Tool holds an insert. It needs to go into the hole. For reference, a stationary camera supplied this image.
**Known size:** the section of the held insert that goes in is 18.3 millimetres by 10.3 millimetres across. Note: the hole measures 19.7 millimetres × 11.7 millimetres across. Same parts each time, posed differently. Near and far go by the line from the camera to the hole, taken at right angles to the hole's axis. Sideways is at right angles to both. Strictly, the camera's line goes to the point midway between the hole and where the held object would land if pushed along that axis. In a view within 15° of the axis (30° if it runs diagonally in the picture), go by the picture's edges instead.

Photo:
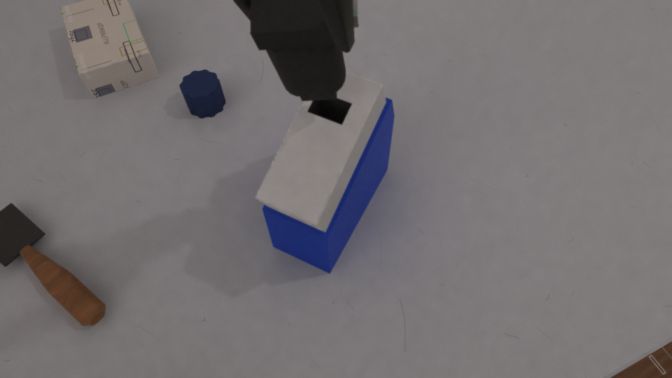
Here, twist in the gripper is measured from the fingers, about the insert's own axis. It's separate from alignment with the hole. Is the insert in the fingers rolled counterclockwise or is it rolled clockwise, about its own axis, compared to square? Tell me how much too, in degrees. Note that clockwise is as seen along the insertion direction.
counterclockwise, 26°

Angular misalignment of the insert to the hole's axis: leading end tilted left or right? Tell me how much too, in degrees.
left, 3°

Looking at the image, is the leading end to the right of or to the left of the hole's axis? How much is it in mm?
left, 1.1 mm

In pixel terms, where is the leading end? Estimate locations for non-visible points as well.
(319, 91)

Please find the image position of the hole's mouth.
(329, 107)

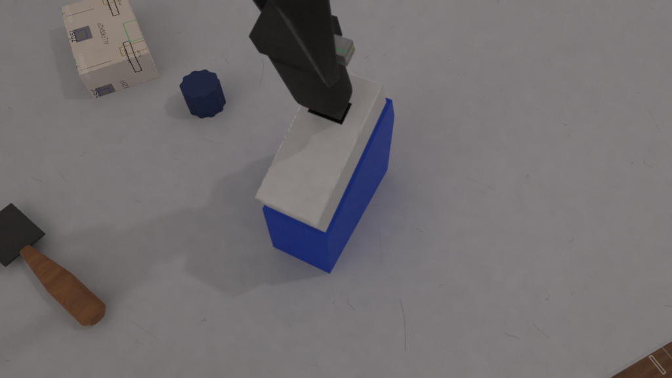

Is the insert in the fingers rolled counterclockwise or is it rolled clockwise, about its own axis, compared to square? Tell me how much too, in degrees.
counterclockwise, 26°

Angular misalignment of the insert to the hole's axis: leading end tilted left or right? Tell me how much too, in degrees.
0°

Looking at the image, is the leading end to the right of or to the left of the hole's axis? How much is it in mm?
right, 0.2 mm

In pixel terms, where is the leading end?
(329, 107)

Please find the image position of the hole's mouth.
(329, 107)

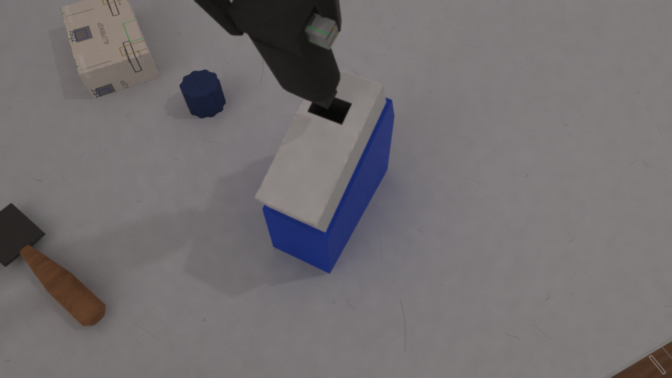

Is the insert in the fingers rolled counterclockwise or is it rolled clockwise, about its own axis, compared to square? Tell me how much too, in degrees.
clockwise, 23°

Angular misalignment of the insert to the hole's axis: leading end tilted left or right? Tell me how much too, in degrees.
0°

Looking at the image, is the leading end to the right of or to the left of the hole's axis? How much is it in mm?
left, 2.6 mm

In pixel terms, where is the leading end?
(317, 94)

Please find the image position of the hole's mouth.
(329, 107)

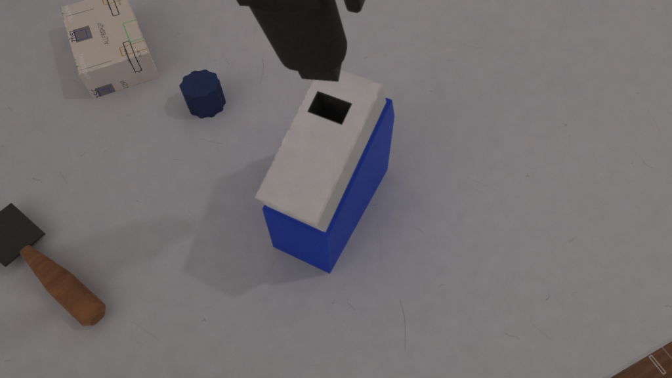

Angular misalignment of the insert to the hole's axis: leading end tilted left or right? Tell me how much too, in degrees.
0°

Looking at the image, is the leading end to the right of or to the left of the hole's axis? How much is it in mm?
right, 4.2 mm

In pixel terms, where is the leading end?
(322, 71)

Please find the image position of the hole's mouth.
(329, 107)

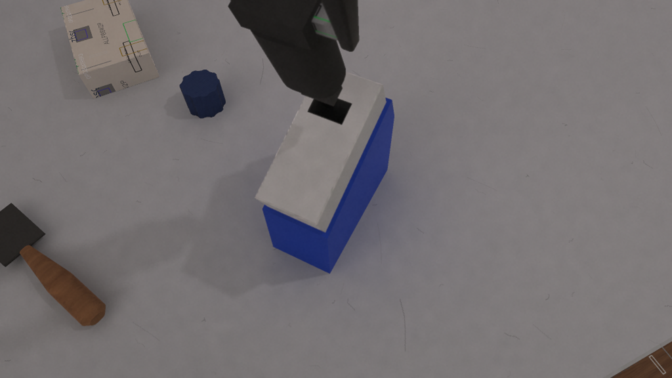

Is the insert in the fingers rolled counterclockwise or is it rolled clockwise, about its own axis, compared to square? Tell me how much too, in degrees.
counterclockwise, 2°

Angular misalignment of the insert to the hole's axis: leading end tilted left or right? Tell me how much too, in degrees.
0°

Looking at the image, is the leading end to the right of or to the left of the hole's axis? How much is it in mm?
0.0 mm

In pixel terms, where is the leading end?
(322, 92)

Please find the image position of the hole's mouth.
(329, 107)
